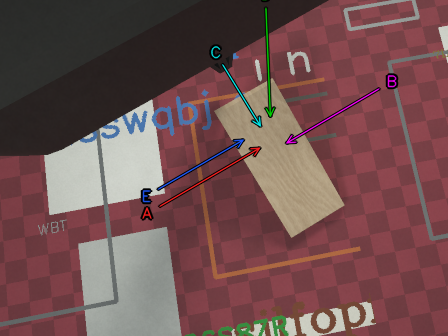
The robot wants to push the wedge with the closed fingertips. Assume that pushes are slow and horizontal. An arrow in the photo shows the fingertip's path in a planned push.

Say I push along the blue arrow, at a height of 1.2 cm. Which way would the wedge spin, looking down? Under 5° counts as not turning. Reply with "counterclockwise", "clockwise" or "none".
clockwise
